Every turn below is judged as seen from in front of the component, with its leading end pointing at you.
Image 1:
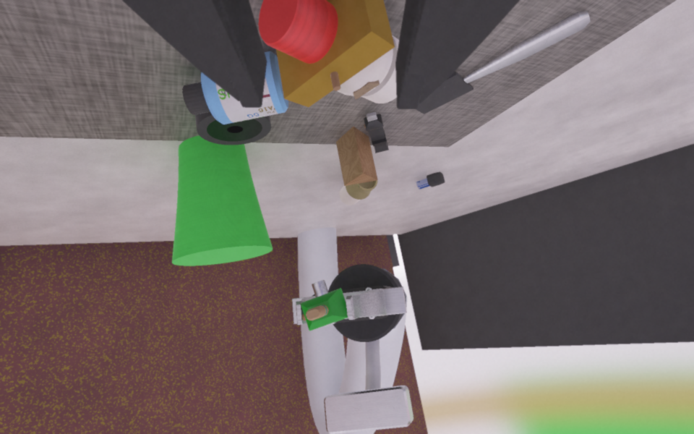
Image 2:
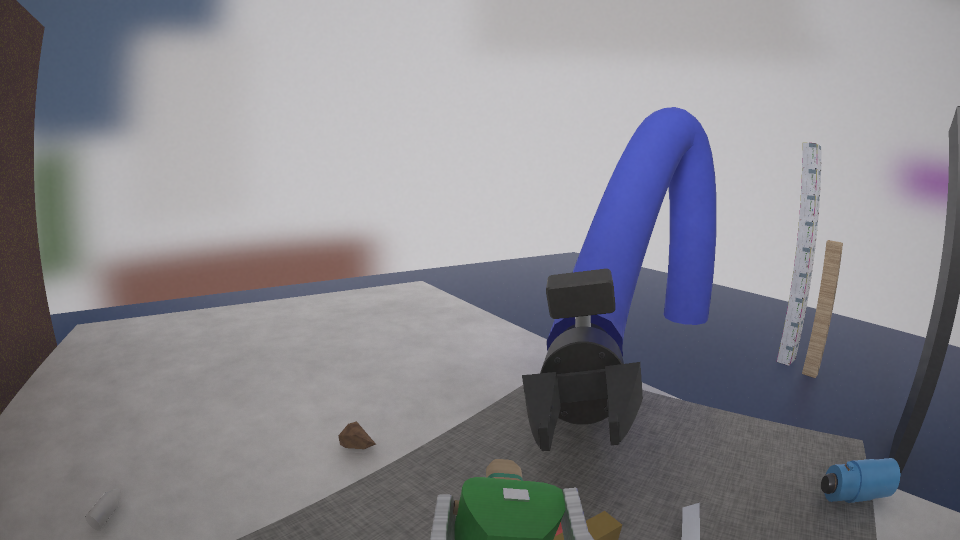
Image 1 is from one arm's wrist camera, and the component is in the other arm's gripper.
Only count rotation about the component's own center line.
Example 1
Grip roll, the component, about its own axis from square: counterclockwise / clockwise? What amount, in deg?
13 degrees counterclockwise
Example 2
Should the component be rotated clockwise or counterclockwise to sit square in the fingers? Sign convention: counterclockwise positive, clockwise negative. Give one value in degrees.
-13
